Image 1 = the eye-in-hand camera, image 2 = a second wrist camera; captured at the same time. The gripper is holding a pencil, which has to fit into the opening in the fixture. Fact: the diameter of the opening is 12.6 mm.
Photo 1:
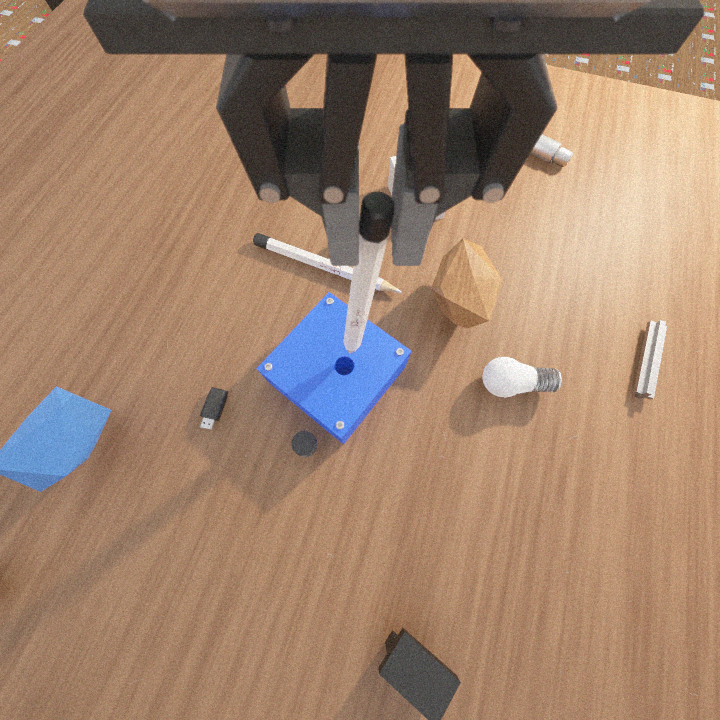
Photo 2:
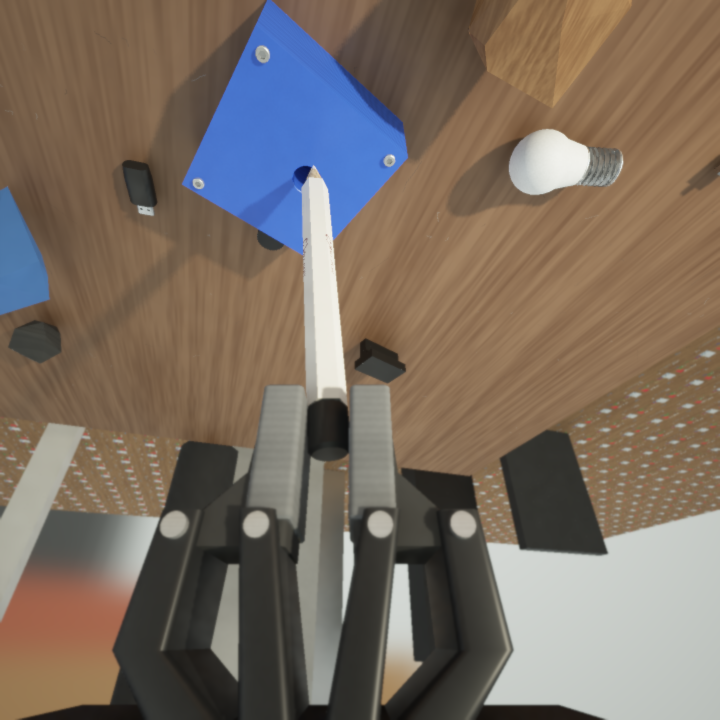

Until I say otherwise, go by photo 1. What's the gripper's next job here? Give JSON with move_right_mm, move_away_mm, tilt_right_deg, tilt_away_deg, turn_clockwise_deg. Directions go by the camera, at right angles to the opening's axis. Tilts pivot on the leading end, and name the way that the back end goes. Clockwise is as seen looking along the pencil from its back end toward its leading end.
{"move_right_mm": -4.5, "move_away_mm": -7.0, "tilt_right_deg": -5, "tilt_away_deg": 1, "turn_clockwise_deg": 0}
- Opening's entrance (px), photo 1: (344, 365)
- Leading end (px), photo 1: (350, 353)
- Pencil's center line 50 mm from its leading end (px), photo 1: (356, 318)
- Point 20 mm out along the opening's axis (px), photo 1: (342, 354)
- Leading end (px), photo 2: (313, 166)
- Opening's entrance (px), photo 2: (306, 180)
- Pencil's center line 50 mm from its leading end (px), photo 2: (317, 242)
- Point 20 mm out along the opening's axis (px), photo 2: (303, 207)
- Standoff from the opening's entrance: 2.6 mm
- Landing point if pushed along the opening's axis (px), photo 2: (314, 163)
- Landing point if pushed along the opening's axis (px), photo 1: (350, 354)
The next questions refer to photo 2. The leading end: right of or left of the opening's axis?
Right
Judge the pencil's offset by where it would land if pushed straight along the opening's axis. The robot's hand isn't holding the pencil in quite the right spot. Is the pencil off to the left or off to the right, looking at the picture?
It's off to the right.
